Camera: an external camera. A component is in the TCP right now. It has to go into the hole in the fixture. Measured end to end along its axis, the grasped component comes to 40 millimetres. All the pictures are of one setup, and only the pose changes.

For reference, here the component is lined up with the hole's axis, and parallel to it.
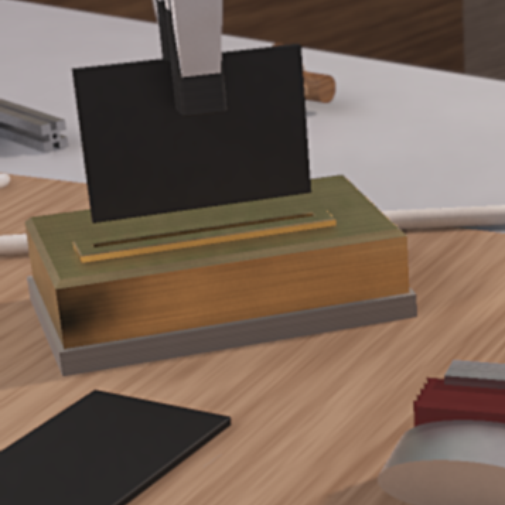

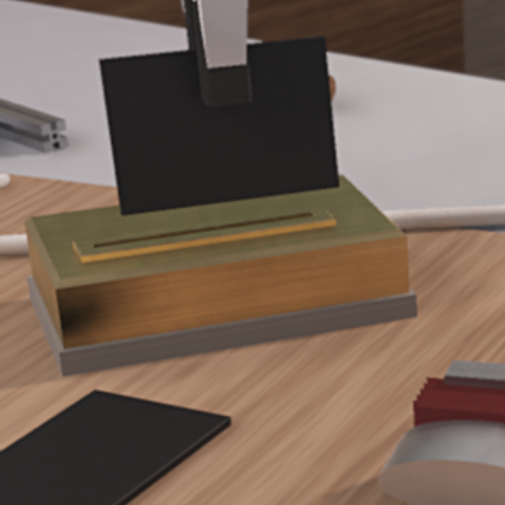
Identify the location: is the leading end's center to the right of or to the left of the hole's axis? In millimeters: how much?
right, 8 mm

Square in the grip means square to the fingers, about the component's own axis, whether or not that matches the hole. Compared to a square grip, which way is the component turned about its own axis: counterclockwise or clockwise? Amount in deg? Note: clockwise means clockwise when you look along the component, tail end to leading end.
0 degrees

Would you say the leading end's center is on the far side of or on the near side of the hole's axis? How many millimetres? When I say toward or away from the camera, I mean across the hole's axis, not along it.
far side, 1 mm

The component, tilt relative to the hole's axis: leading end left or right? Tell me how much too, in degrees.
right, 1 degree

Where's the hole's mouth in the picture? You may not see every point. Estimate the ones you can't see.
(205, 229)

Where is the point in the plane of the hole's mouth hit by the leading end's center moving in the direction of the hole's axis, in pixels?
(234, 225)

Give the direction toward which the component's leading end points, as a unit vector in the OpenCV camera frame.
[0.06, 0.94, 0.34]

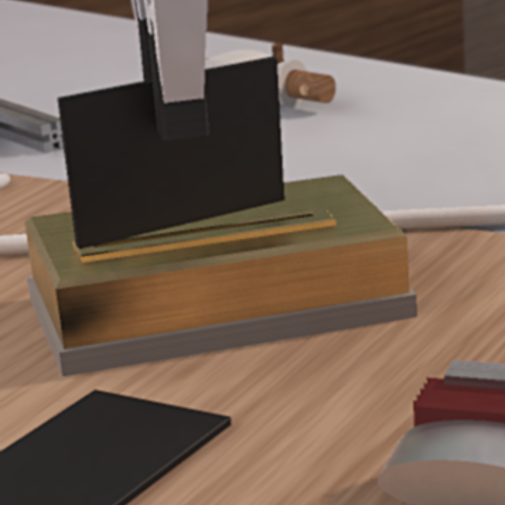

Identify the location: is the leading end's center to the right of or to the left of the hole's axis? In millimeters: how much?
left, 6 mm

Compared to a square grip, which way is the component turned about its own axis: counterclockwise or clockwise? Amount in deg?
counterclockwise, 12 degrees

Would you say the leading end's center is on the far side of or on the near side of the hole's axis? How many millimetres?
near side, 3 mm

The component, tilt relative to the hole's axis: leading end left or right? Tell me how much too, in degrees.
left, 1 degree

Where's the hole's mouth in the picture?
(205, 229)

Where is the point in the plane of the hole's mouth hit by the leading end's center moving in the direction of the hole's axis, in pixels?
(184, 234)

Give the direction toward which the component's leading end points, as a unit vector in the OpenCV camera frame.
[-0.02, 0.84, 0.54]

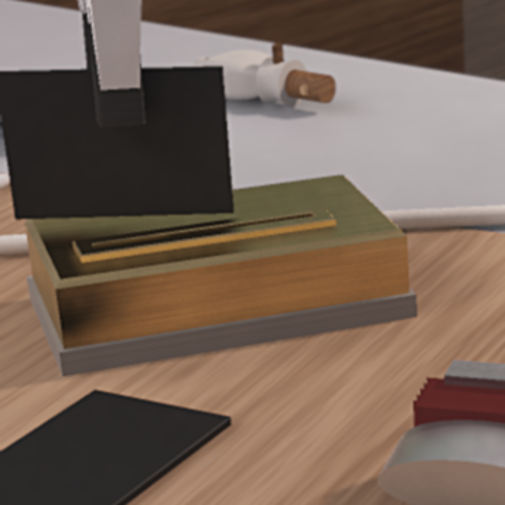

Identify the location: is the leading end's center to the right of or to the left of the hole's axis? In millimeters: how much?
left, 21 mm

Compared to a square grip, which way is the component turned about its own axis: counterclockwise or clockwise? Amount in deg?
clockwise, 15 degrees

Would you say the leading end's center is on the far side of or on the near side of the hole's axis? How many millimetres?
far side, 15 mm

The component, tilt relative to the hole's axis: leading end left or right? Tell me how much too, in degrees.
left, 1 degree

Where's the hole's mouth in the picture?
(205, 229)

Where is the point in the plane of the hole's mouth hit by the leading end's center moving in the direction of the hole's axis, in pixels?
(125, 217)

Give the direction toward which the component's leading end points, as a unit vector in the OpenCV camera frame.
[0.00, 0.89, 0.45]

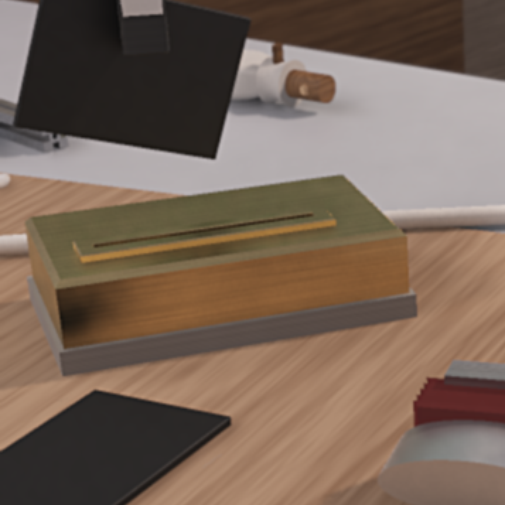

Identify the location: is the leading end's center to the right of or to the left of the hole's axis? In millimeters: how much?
left, 21 mm

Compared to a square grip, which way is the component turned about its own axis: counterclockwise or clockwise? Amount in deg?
counterclockwise, 21 degrees

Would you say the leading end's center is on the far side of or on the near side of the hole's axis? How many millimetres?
far side, 18 mm

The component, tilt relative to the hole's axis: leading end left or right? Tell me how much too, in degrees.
left, 19 degrees

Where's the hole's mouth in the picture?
(205, 229)

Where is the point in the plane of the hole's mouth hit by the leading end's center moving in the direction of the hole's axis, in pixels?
(126, 213)

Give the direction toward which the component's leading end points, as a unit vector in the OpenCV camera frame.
[-0.29, 0.91, 0.30]

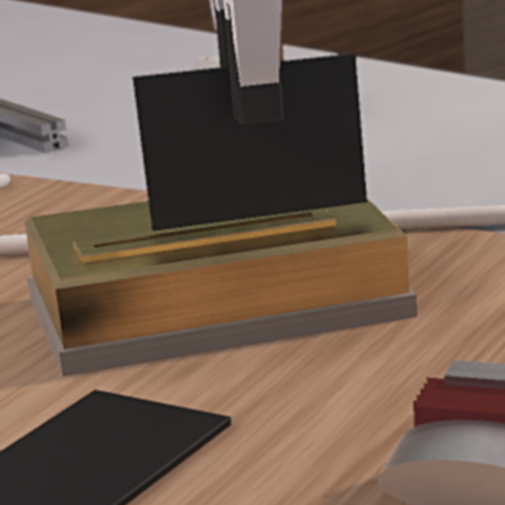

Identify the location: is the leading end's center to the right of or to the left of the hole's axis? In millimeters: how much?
right, 15 mm

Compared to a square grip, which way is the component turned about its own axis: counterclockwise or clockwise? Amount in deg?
0 degrees

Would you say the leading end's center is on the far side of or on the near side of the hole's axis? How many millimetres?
far side, 2 mm

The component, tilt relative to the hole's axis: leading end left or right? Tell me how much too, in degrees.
right, 1 degree

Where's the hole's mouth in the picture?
(205, 229)

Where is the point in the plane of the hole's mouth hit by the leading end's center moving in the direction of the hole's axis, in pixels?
(262, 222)

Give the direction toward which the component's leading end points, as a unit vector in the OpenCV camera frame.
[0.05, 0.93, 0.37]

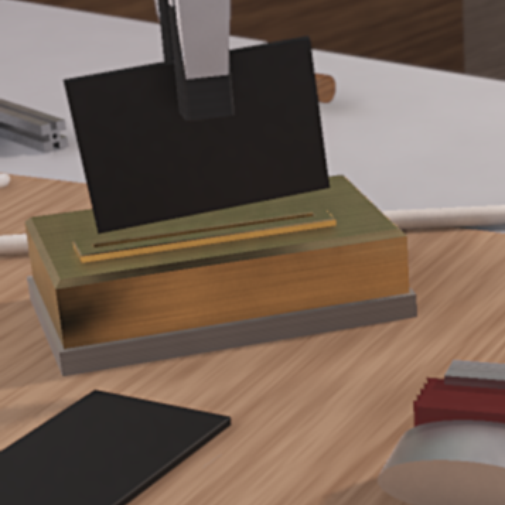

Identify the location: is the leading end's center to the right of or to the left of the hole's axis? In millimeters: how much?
right, 3 mm

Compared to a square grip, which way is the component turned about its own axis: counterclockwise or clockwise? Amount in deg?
clockwise, 5 degrees

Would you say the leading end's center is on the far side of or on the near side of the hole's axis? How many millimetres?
near side, 25 mm

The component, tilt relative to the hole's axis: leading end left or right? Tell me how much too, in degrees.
right, 4 degrees

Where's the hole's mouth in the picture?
(205, 229)

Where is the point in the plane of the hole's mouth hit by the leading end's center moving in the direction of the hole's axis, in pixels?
(220, 262)

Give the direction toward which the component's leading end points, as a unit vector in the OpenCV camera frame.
[0.06, 0.80, 0.59]

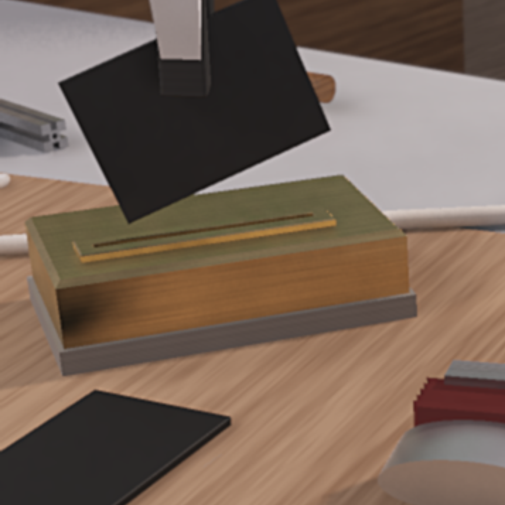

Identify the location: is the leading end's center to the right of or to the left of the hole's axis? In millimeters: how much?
right, 8 mm

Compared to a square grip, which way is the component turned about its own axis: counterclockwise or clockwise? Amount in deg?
counterclockwise, 20 degrees

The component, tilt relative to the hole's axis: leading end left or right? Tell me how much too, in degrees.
right, 19 degrees

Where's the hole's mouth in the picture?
(205, 229)

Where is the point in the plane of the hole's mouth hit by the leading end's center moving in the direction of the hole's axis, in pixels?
(234, 227)

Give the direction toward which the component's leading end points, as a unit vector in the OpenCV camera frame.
[0.33, 0.81, 0.49]
